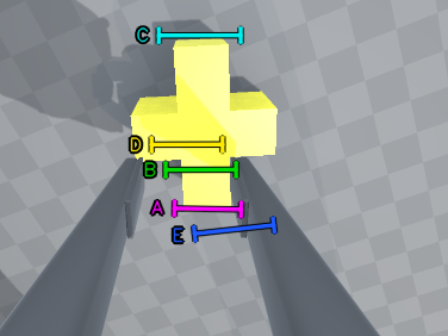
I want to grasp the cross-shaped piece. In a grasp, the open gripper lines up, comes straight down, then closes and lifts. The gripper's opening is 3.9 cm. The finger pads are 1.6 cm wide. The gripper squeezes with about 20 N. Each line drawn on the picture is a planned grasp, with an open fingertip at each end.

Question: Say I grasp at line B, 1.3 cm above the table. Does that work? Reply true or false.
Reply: true
